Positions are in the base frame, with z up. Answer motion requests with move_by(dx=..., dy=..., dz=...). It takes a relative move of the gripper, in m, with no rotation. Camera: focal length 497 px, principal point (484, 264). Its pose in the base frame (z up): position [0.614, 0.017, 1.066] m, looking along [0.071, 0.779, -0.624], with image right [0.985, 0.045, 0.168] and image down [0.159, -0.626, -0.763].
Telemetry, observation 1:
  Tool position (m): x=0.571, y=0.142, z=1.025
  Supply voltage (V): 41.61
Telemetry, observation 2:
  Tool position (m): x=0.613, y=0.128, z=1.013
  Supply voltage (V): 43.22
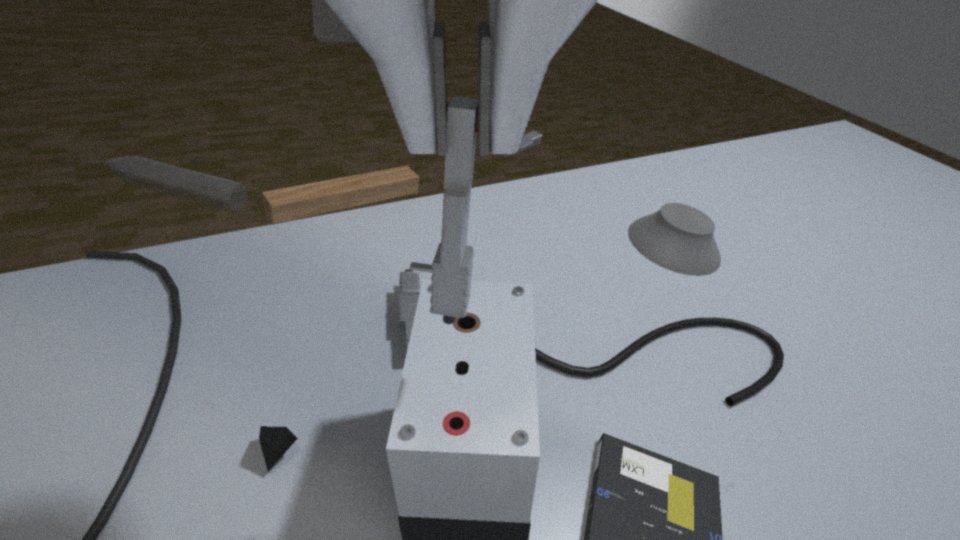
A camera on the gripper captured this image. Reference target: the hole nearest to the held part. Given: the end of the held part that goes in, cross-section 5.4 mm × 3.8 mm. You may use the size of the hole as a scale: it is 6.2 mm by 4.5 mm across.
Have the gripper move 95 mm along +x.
move_by(dx=0.095, dy=0.000, dz=0.000)

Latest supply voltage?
43.22 V
